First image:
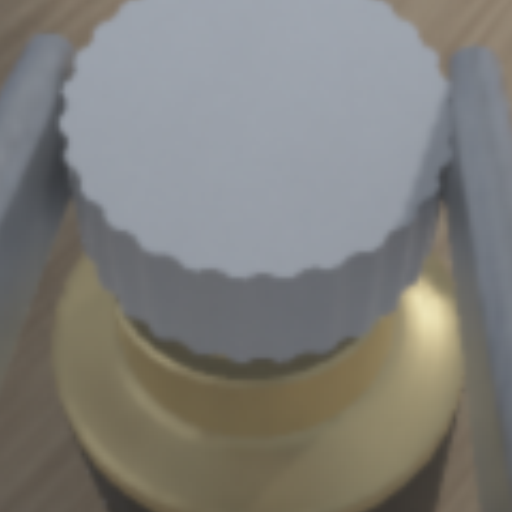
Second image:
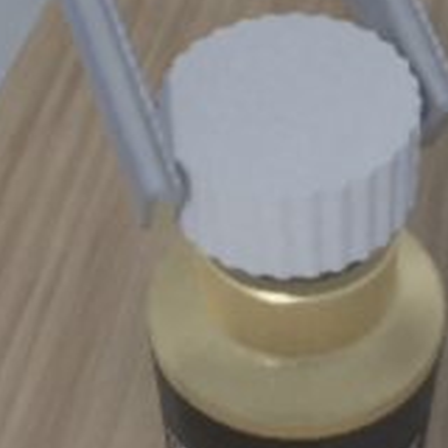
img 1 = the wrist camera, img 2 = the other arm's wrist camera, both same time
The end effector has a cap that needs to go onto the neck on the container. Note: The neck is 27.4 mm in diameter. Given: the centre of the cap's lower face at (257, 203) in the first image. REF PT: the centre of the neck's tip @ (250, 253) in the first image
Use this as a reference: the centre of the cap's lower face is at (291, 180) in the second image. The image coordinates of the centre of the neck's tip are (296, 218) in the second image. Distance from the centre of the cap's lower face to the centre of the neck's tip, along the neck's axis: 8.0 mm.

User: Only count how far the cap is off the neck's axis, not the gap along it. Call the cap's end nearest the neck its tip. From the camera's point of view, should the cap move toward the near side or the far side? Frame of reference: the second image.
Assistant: Toward the far side.
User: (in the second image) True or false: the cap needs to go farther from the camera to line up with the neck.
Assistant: True
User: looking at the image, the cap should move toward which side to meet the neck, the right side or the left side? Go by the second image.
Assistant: the right side
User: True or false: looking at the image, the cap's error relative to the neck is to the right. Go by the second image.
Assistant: False
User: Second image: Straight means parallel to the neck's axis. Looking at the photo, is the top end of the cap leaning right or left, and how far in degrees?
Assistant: Left, 2.1°
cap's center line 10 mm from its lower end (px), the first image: (257, 138)
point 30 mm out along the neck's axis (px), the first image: (233, 51)
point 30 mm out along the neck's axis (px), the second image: (296, 40)
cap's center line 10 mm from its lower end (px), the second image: (288, 123)
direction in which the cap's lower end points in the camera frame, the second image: [0.06, 0.67, 0.74]
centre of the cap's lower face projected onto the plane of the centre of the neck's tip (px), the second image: (291, 222)
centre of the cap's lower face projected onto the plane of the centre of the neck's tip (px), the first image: (260, 249)
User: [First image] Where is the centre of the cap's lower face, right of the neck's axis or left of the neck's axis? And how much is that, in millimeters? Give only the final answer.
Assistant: 1.0 mm right
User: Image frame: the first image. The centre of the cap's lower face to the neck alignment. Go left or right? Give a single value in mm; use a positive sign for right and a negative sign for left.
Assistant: -1.0
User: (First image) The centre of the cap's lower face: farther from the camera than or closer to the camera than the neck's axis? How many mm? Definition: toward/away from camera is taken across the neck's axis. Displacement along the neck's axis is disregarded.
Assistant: 0.4 mm farther
